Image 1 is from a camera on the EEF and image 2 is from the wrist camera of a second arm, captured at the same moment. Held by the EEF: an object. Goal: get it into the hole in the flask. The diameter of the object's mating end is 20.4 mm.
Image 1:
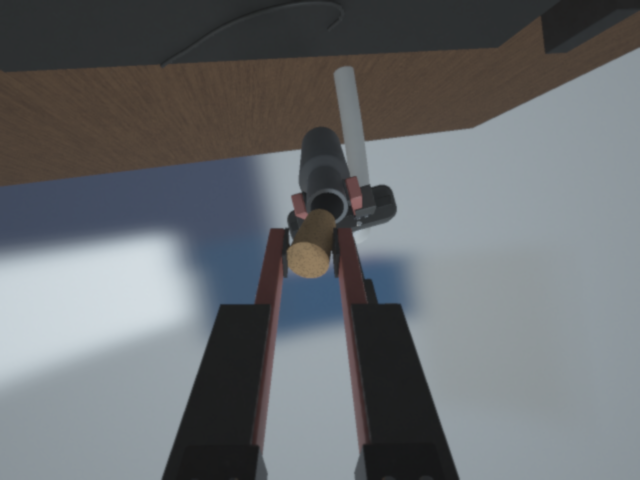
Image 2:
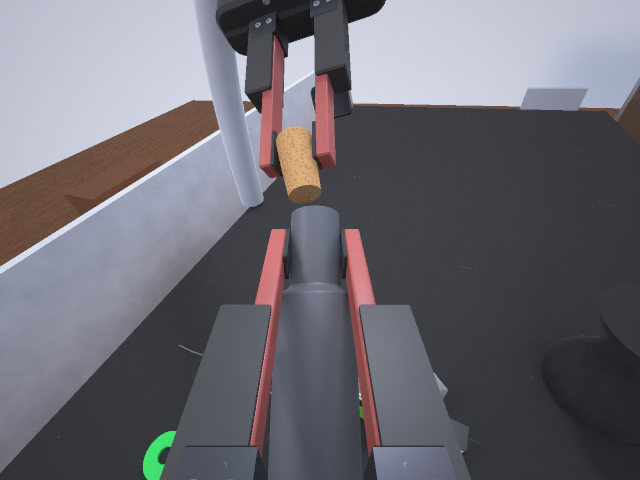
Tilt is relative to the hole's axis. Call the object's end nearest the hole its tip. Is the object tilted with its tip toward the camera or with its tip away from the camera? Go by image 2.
It's tilted 4° with its tip toward the camera.
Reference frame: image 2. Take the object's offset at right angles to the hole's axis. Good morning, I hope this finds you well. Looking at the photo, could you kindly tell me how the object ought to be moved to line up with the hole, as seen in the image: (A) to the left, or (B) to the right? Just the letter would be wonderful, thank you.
B
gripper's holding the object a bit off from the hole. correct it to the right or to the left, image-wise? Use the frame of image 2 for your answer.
to the right
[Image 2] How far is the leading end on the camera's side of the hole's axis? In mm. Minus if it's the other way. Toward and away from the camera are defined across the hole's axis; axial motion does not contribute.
+2.5
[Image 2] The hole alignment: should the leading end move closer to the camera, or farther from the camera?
farther
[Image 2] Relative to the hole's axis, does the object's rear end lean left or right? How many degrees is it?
11° left
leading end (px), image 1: (320, 222)
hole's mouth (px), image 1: (327, 207)
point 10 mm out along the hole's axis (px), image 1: (328, 215)
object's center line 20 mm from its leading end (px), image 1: (314, 241)
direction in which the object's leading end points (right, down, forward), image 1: [0.19, -0.56, 0.81]
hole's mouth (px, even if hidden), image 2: (315, 215)
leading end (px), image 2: (305, 194)
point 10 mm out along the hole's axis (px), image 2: (315, 198)
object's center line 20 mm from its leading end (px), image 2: (298, 164)
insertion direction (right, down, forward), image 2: [0.00, 0.95, -0.30]
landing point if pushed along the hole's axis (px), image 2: (304, 213)
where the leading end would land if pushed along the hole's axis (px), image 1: (319, 213)
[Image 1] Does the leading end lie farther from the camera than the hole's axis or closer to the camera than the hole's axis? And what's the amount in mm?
3.8 mm farther
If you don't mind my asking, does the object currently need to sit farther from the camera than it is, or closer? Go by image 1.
closer
